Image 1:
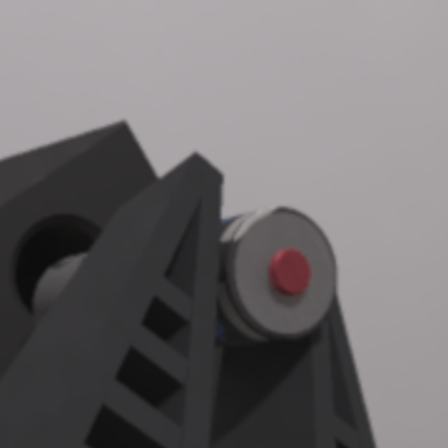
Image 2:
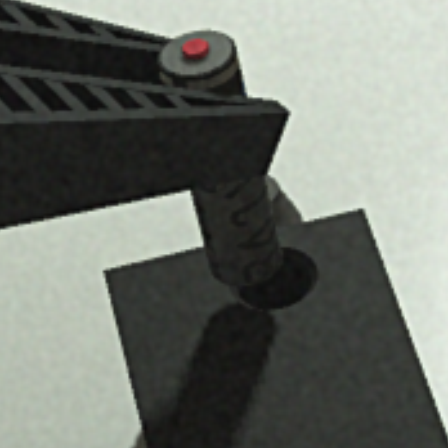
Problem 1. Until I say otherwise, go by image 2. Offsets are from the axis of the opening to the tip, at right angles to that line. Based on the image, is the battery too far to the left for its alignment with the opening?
Yes

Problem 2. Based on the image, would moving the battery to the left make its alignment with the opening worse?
Yes

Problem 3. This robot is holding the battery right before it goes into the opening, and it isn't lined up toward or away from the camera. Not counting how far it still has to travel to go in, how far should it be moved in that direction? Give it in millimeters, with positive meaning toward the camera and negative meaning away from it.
-3.4 mm

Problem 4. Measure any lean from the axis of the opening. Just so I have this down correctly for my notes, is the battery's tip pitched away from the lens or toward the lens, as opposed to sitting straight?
Toward

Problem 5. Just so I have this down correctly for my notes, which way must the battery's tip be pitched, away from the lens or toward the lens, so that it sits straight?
Away

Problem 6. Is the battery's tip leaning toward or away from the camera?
It's leaning toward the camera.

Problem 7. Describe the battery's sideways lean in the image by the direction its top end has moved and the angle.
Left, 2°

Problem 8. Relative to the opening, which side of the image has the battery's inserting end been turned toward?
Right
